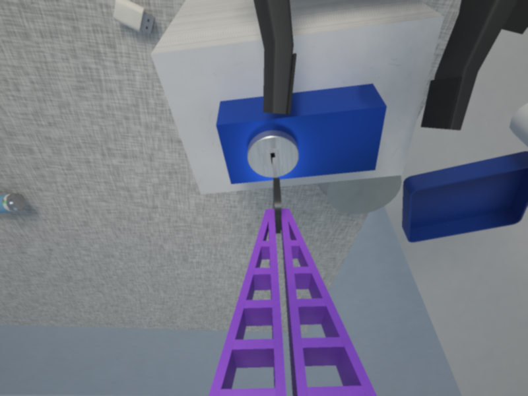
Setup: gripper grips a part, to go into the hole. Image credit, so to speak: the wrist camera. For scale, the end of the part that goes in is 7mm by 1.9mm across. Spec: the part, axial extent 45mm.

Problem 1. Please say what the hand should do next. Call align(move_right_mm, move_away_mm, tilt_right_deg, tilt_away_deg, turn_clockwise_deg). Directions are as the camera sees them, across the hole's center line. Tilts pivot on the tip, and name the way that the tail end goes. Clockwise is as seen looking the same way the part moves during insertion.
align(-0.4, -0.5, 0, -1, -6)
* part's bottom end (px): x=273, y=159
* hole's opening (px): x=273, y=158
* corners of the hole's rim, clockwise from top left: x=270, y=153, x=274, y=152, x=275, y=163, x=271, y=164
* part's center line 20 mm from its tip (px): x=275, y=184
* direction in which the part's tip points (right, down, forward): [-0.02, -0.71, 0.70]
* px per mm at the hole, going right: 1.9

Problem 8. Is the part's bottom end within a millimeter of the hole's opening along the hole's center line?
yes
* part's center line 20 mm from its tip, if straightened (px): x=275, y=184
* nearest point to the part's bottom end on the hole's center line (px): x=273, y=158
